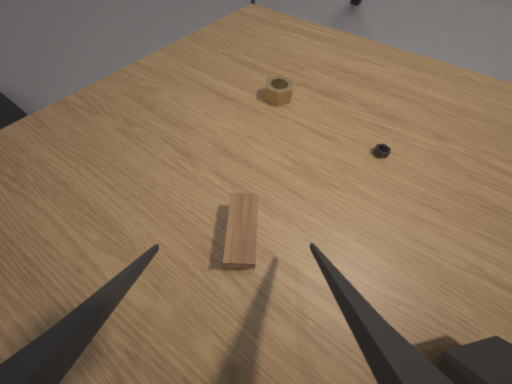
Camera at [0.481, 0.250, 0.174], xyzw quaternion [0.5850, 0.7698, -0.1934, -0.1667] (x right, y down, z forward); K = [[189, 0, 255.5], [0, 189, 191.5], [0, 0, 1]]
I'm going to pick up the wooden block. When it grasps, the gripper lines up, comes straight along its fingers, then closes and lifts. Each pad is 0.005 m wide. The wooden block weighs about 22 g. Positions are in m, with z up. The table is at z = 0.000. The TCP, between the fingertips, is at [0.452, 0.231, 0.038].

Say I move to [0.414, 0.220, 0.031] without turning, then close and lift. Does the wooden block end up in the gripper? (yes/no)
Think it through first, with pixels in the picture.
Open fingertips: [172, 200] and [299, 200]
Their height above the table: 0.031 m
Way in: clear.
Between the pads: nothing. They close 0.006 m to the side of it.
Answer: no

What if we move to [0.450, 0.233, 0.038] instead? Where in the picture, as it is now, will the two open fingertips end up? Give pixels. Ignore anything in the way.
[162, 244] and [312, 242]
